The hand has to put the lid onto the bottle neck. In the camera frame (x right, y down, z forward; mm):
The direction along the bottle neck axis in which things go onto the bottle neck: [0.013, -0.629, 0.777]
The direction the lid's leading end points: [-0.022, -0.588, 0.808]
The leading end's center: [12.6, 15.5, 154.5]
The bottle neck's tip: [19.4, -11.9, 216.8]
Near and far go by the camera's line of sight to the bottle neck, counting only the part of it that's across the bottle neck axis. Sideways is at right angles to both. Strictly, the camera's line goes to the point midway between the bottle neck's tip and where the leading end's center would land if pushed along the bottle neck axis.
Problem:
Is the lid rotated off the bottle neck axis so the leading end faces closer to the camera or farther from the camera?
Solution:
farther
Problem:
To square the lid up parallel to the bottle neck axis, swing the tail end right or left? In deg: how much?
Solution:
2° left
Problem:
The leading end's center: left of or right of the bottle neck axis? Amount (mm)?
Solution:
3.8 mm left
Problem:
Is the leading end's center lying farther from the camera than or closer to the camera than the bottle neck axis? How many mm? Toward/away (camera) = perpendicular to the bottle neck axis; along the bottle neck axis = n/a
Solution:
18.5 mm closer
